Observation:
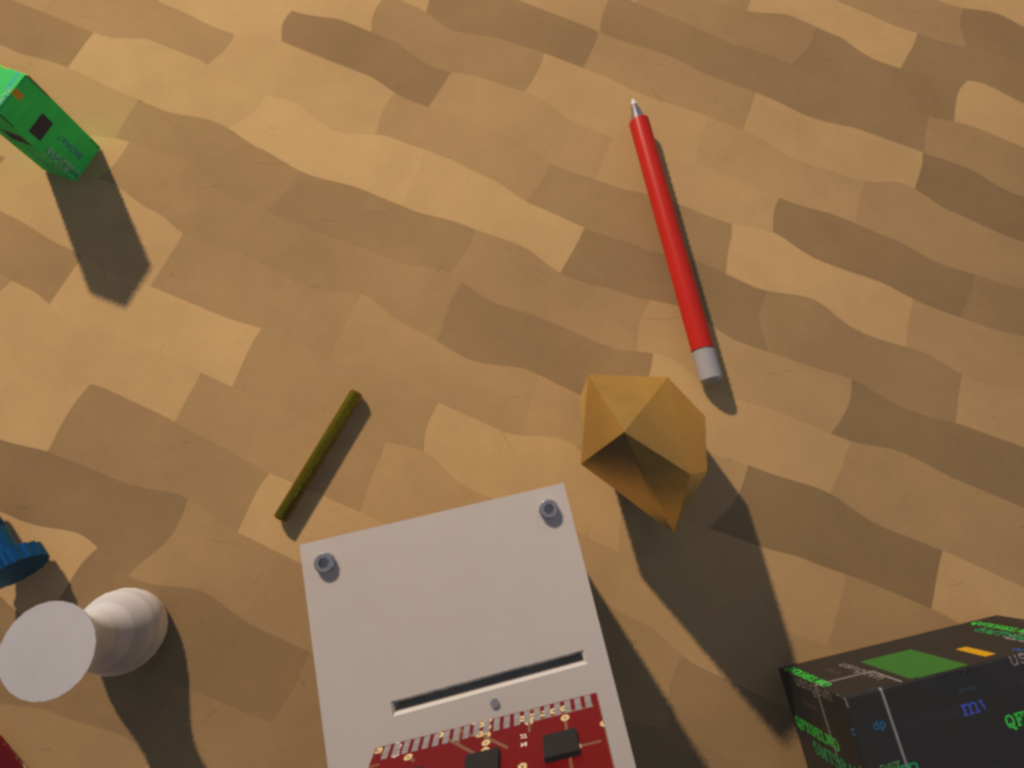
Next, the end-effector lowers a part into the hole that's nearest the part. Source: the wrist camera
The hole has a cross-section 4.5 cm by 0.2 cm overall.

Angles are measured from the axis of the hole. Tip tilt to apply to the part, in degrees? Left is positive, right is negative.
+3°
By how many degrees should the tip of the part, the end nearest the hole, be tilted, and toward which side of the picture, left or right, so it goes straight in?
3° to the left
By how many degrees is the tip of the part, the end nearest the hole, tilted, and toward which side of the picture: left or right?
3° to the right
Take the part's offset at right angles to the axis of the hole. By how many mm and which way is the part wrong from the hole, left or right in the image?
0.8 mm left
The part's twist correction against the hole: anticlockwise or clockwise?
The twist correction is clockwise.
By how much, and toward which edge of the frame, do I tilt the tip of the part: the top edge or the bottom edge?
17° toward the bottom edge
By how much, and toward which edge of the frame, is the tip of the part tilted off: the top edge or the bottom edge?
17° toward the top edge
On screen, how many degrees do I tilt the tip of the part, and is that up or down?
17°, down
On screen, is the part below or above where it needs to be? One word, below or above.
below
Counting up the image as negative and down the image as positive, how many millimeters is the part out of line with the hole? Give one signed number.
+2.4 mm
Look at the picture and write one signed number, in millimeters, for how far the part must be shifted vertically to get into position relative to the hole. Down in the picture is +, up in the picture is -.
-2.4 mm
